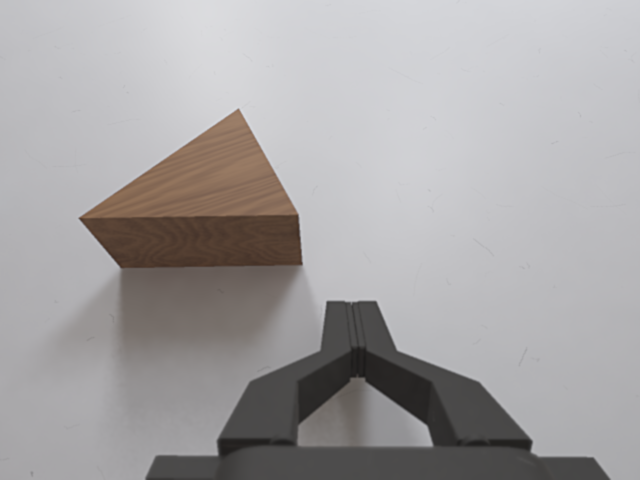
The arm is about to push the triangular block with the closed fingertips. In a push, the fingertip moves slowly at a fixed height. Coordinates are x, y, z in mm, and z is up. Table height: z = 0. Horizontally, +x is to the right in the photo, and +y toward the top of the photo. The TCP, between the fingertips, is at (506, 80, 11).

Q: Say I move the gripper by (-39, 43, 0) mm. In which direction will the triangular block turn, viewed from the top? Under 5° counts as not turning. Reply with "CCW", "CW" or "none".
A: CCW

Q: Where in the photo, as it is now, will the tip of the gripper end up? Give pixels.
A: (251, 217)
